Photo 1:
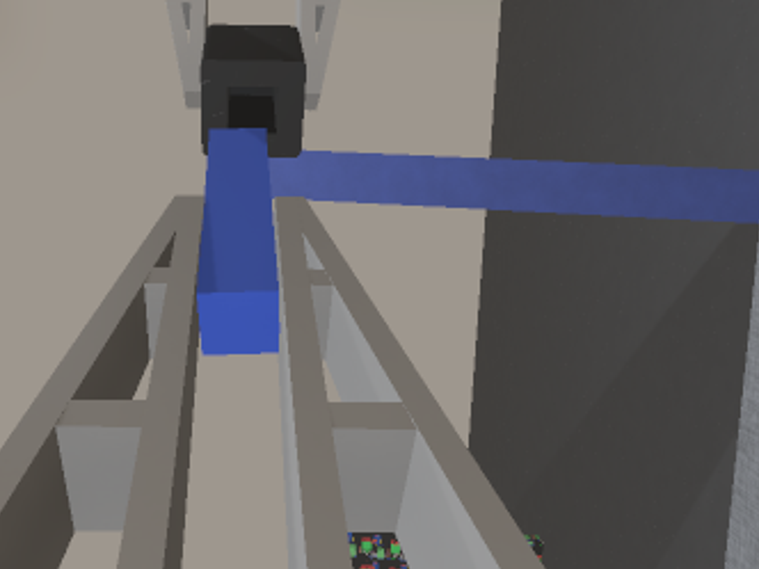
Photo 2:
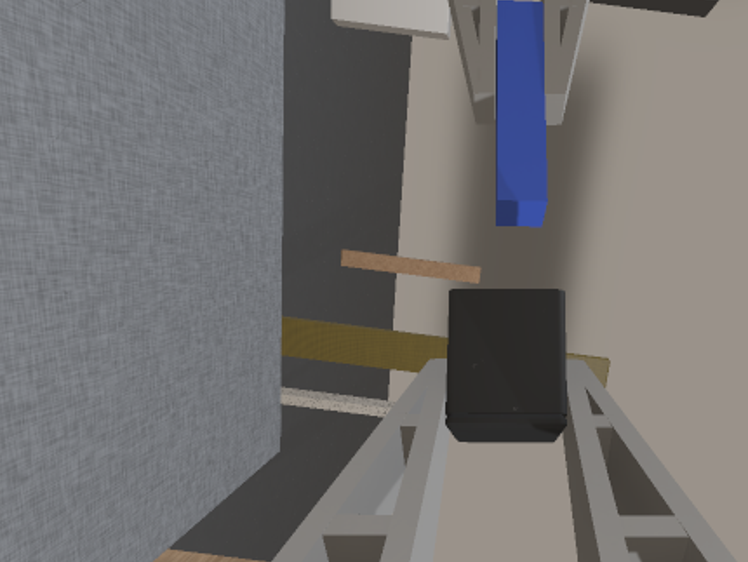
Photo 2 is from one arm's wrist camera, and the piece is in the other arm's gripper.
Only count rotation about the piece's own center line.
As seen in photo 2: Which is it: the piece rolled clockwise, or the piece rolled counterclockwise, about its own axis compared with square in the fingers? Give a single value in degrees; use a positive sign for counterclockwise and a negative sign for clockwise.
-3
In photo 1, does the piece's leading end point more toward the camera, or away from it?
away
